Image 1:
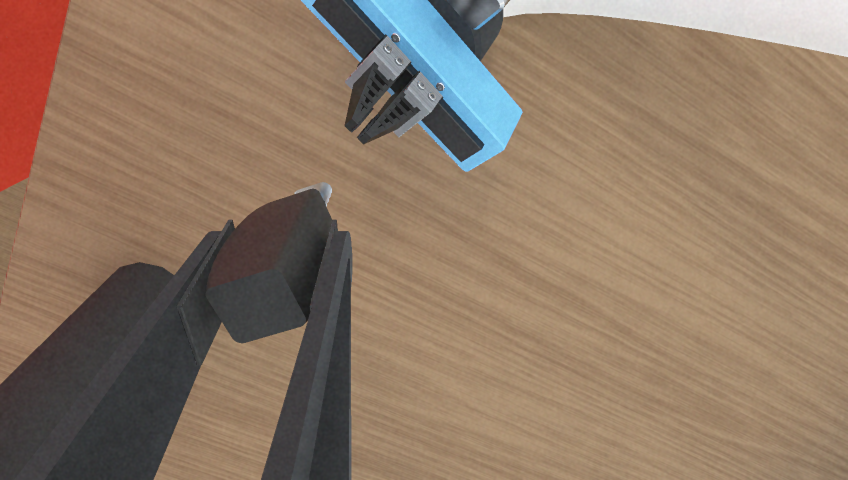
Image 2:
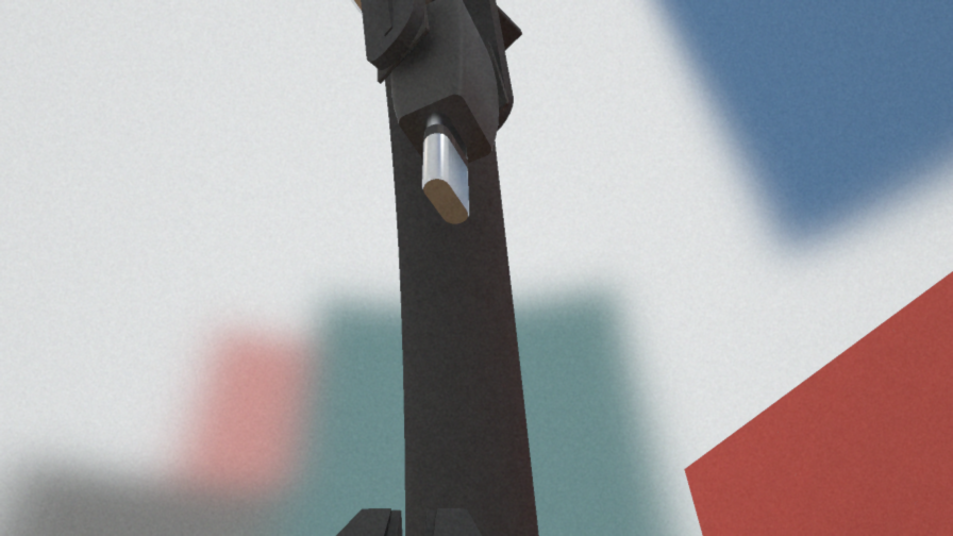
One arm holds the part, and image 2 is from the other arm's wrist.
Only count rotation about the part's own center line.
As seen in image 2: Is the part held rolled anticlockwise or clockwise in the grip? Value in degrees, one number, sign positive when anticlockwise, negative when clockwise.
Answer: -19
